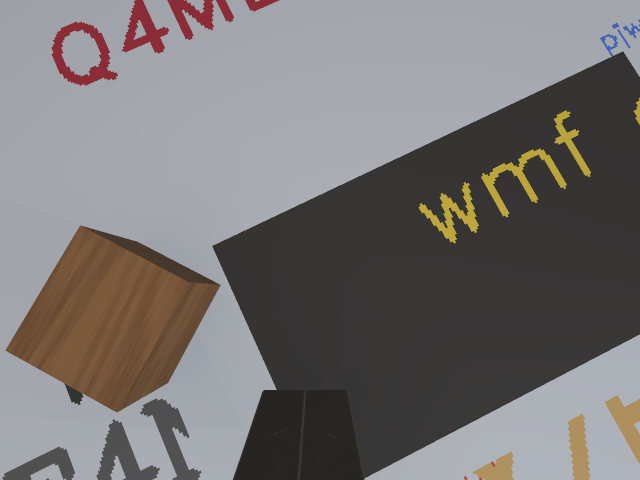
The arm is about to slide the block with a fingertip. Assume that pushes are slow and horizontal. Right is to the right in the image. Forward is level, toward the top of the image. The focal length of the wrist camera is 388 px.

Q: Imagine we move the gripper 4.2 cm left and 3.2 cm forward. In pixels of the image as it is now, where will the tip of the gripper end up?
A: [135, 296]

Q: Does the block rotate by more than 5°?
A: Yes

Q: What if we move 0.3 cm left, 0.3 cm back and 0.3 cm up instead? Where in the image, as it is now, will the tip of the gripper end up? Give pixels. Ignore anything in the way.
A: [290, 451]

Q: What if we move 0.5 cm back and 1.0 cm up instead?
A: [303, 479]

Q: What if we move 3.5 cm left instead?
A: [154, 434]
